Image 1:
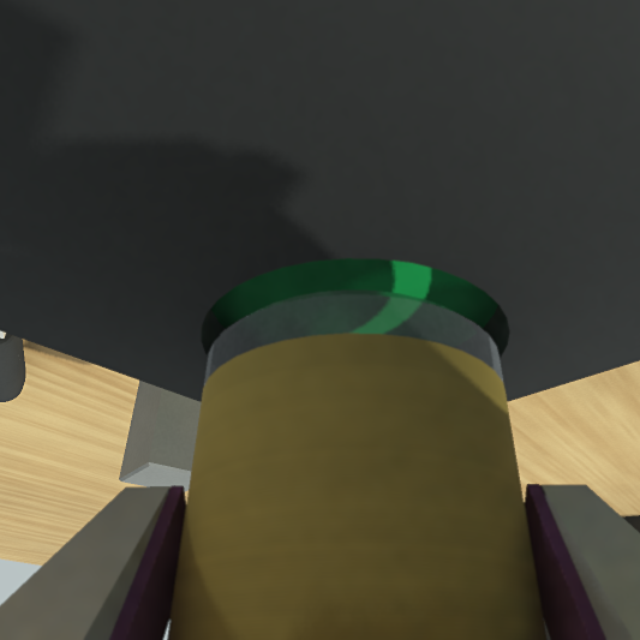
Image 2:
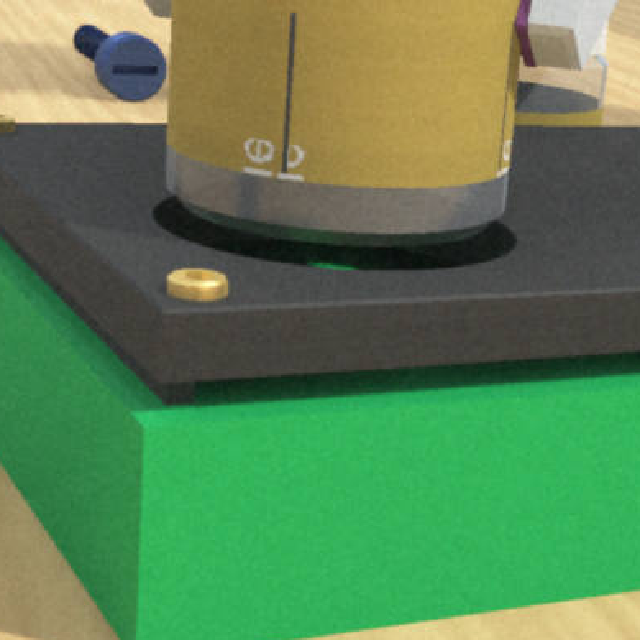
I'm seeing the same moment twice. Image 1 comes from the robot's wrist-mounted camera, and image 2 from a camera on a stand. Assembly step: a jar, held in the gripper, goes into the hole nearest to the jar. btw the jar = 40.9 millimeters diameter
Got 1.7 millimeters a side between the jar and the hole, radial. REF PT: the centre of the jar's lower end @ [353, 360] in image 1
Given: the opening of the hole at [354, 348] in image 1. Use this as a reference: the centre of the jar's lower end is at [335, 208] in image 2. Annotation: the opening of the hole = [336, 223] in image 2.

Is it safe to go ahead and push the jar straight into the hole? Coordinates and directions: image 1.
Yes. It's lined up and straight, so slide it straight in.
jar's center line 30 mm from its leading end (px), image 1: [355, 592]
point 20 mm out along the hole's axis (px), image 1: [356, 488]
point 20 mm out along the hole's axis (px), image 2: [348, 57]
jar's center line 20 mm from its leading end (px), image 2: [347, 42]
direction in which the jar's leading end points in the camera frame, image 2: [-0.09, 0.95, 0.31]
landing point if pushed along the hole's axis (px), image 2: [334, 223]
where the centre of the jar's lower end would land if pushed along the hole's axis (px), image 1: [352, 349]
